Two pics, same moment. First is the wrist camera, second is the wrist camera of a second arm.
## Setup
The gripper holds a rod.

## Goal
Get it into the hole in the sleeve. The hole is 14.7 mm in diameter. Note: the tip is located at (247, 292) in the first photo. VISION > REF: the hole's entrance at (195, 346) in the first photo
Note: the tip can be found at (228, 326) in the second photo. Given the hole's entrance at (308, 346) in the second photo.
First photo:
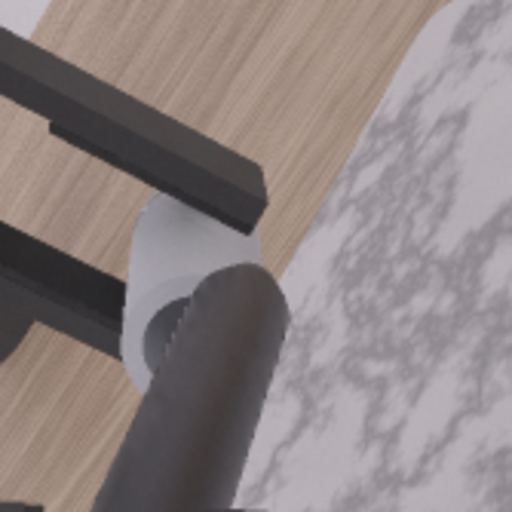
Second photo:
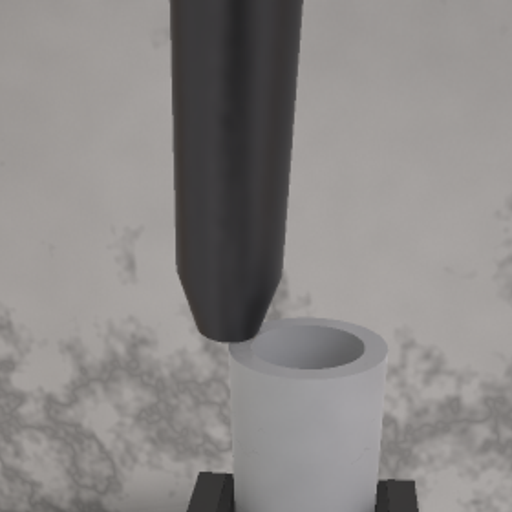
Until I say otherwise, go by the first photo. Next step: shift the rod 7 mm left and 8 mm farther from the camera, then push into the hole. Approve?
No. Tilt the rod's rear end 10° right, pivoting on its tip. Then make that move, and guide it straight in.
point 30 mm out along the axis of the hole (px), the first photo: (195, 451)
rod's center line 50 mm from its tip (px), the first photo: (176, 474)
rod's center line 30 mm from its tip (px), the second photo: (234, 67)
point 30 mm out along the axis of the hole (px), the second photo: (313, 77)
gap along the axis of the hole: 2 mm
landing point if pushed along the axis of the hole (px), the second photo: (228, 337)
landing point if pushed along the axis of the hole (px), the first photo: (247, 288)

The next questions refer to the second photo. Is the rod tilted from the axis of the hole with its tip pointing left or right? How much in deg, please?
left, 4°

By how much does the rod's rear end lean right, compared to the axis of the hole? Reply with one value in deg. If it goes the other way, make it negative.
4
